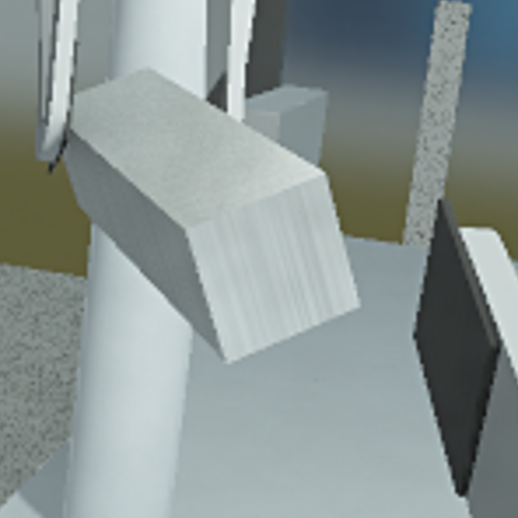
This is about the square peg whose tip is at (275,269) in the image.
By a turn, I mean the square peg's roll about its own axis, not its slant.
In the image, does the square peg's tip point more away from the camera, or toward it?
Toward
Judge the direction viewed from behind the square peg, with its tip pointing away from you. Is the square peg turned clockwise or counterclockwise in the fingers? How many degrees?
Clockwise, 30°
